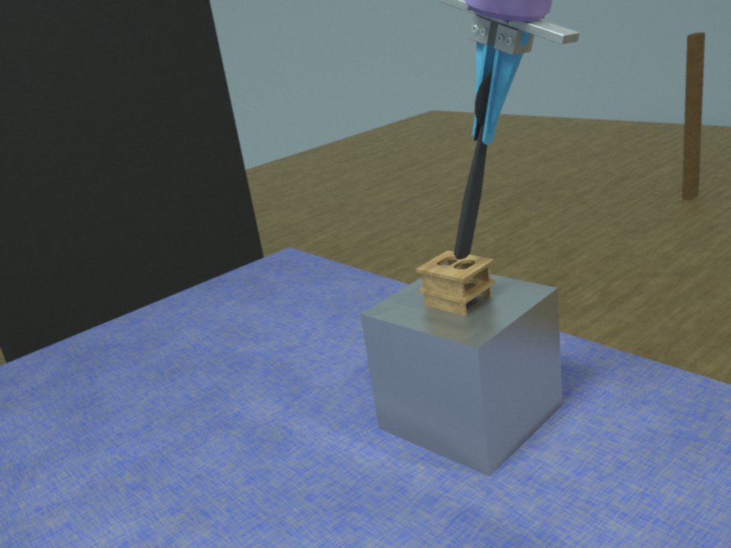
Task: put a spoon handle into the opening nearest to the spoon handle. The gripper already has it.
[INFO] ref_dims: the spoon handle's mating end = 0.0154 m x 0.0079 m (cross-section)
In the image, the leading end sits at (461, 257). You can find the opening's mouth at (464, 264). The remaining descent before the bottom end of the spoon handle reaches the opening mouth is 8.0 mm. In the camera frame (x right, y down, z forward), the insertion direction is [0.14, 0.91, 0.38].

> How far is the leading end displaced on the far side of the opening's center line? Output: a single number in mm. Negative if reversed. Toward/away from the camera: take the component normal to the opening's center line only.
-3.2

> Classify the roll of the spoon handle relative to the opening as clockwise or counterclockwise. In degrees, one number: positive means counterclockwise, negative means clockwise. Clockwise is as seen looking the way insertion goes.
-17.6

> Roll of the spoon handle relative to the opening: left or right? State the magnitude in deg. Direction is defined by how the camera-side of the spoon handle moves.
left, 17.6°

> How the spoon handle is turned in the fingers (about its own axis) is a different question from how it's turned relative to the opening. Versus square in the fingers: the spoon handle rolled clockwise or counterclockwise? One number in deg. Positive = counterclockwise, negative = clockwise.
-9.0

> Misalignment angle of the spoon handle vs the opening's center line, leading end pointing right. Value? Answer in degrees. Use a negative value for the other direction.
-13.4

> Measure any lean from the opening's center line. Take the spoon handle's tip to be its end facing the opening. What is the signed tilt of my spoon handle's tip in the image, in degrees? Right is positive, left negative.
-13.4°

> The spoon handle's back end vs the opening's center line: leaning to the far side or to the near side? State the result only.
near side

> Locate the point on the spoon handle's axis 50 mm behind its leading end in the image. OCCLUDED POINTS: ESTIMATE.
(470, 205)

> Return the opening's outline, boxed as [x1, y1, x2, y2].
[453, 259, 475, 269]

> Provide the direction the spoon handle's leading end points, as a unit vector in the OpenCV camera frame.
[-0.08, 0.83, 0.55]

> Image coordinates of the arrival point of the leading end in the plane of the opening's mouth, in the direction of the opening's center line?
(462, 266)

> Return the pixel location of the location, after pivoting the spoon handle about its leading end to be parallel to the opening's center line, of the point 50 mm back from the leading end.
(455, 200)
